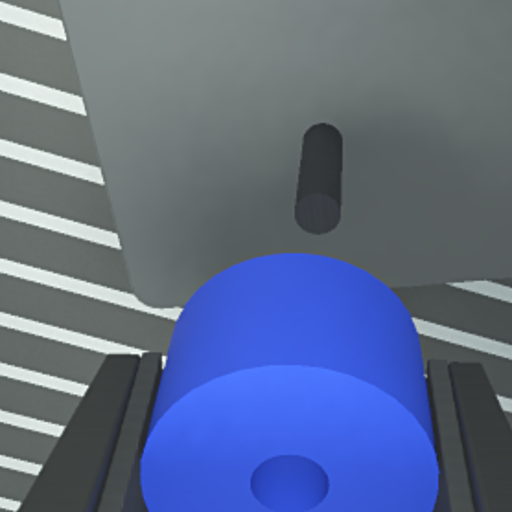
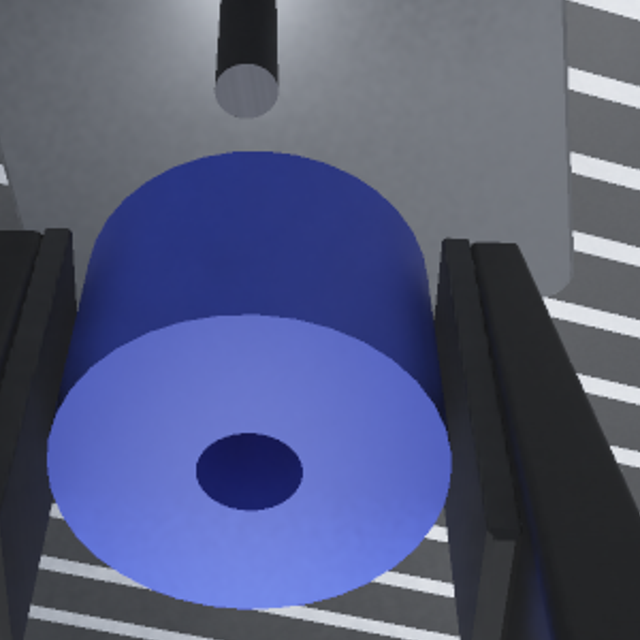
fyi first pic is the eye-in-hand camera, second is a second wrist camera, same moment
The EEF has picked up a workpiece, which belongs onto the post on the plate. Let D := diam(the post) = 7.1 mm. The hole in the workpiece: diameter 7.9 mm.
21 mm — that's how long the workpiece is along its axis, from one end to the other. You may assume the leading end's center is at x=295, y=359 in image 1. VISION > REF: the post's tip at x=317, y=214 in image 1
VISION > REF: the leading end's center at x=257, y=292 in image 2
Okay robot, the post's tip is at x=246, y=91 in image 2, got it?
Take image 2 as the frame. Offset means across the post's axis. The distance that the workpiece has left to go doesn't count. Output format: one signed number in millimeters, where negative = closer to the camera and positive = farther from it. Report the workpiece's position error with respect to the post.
-0.7
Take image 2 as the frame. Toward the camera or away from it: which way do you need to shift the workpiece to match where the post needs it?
Away
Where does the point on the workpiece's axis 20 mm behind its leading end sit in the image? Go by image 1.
x=289, y=479
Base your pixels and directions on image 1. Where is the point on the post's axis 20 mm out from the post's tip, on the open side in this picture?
x=312, y=284
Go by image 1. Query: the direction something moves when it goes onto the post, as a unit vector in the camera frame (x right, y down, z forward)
[0.03, -0.47, 0.88]
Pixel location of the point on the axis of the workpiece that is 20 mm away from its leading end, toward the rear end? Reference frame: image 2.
x=249, y=465
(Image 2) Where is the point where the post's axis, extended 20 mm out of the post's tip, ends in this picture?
x=244, y=195
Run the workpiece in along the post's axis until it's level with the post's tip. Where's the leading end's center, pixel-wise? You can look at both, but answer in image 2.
x=258, y=86
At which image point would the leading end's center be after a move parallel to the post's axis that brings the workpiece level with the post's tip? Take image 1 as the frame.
x=308, y=218
